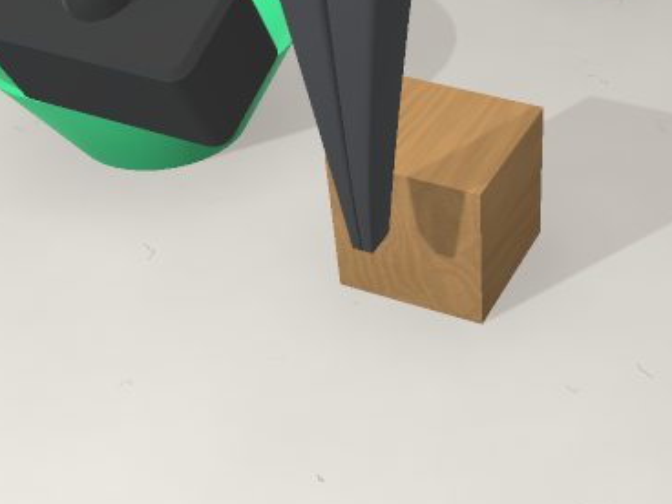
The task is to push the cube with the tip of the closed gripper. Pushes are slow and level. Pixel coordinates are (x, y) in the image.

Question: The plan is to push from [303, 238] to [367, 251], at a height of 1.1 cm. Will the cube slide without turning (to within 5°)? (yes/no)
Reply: no
